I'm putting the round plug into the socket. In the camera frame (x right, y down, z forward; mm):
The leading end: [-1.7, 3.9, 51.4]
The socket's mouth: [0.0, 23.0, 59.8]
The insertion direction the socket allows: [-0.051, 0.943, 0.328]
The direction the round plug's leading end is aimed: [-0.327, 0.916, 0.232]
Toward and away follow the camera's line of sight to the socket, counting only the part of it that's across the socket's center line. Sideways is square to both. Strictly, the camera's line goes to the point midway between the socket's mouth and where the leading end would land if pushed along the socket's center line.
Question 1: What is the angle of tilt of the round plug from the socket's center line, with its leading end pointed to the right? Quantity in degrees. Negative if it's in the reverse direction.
-16
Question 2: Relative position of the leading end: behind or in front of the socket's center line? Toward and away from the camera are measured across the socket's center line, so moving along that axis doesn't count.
In front
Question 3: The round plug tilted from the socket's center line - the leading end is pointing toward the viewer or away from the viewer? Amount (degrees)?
Toward, 5°
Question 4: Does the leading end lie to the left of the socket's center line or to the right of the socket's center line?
Left
